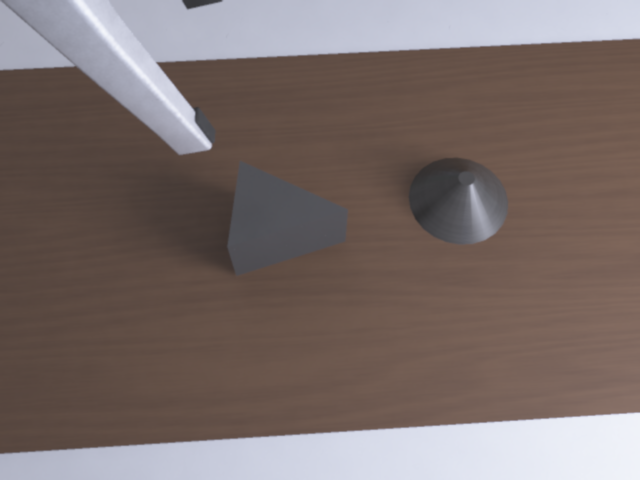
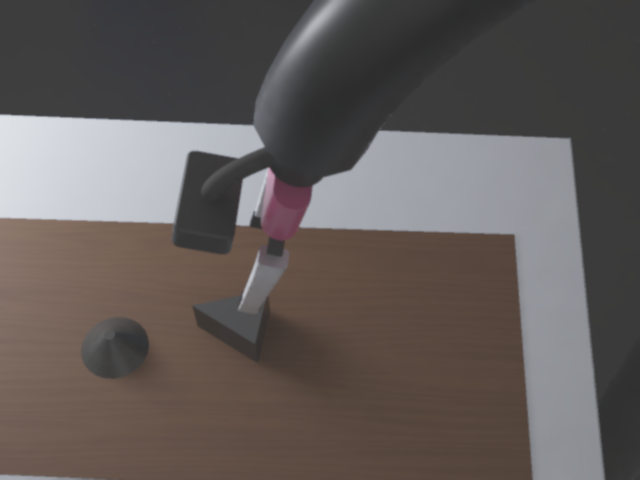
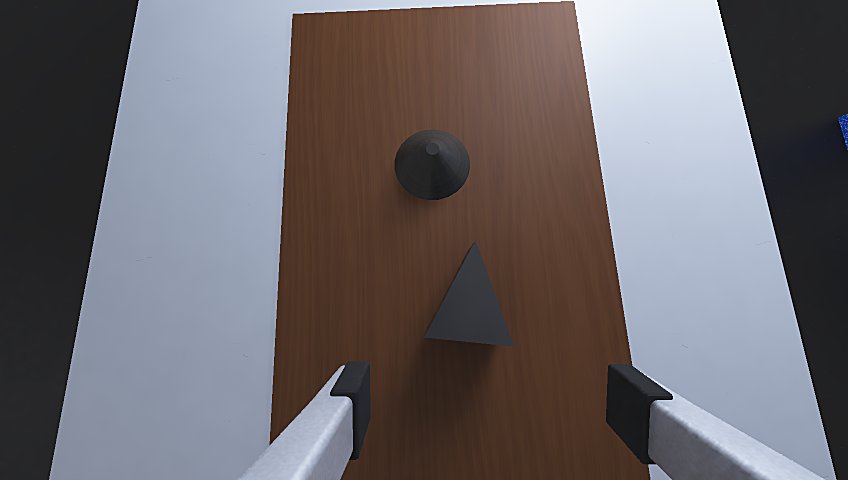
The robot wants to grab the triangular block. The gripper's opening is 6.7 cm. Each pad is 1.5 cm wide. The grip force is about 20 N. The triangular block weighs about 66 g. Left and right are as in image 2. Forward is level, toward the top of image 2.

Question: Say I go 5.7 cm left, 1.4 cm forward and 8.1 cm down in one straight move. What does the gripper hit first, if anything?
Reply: Nothing
